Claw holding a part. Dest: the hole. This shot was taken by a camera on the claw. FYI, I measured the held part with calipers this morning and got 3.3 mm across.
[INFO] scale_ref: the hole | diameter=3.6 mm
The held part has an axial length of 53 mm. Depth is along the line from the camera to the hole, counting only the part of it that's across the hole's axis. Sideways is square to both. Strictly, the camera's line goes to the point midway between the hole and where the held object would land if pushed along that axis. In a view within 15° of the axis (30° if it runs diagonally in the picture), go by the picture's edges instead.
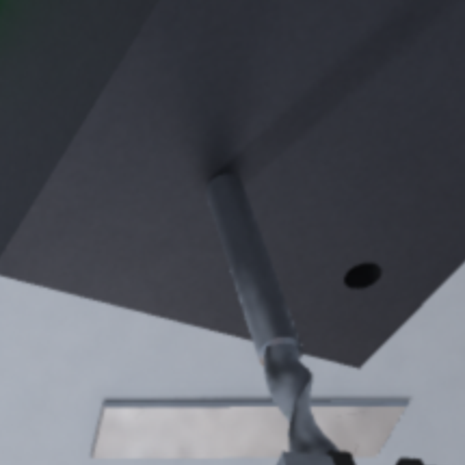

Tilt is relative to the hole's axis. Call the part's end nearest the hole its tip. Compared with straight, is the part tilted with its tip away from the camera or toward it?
It's tilted with its tip away from the camera.

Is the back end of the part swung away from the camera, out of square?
No

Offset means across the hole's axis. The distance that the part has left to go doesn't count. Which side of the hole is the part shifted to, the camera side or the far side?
The camera side, 18.3 mm.

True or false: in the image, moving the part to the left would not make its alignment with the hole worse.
False

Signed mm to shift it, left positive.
-8.4 mm

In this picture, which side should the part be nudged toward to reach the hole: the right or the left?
It should be nudged toward the right.
